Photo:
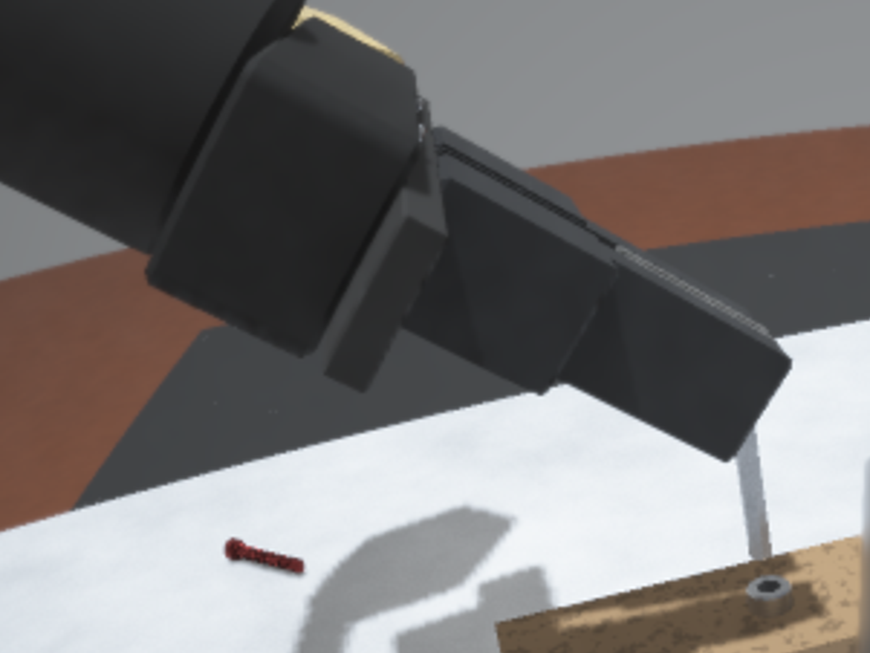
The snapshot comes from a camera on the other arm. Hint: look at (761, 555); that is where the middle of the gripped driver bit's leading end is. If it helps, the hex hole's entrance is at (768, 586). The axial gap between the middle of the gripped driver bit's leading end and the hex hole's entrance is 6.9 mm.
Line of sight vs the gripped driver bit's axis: 60°
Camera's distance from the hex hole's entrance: 23.5 cm
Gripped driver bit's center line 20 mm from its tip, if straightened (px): (749, 459)
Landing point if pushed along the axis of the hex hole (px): (764, 587)
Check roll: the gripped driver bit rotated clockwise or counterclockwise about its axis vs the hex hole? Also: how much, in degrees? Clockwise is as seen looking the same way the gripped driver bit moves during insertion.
Unclear from this view: probably between 30° clockwise and 24° counterclockwise. A closer look or another angle would help.
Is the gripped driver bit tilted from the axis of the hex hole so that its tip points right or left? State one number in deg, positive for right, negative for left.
+1
